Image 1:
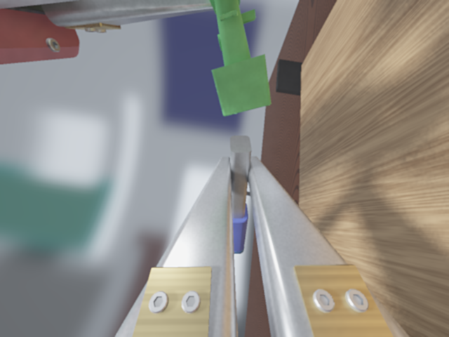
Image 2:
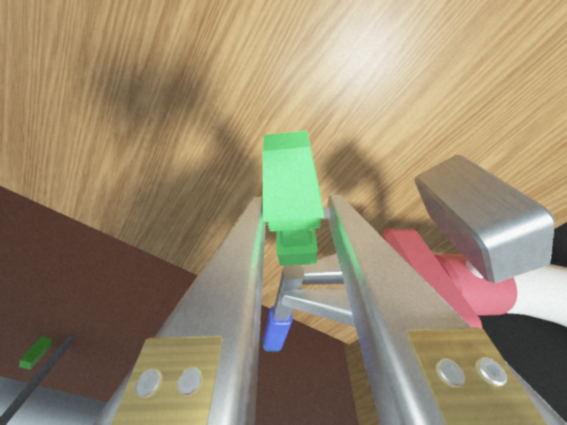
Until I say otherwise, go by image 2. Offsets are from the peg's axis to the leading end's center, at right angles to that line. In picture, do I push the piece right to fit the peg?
Yes
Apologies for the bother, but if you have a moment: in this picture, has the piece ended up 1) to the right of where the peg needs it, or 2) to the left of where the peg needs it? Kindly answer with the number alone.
2
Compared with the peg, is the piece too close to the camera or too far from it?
Too far
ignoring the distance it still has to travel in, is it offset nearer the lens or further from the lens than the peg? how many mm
further from the lens, 1.1 mm
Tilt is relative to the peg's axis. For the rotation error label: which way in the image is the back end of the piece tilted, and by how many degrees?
Left, 9°
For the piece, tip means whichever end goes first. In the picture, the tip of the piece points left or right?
right
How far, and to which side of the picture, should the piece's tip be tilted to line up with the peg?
9° to the left
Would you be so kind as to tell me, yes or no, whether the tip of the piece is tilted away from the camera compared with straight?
Yes
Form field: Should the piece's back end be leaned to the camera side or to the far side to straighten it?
The back end should be leaned 17° to the far side.
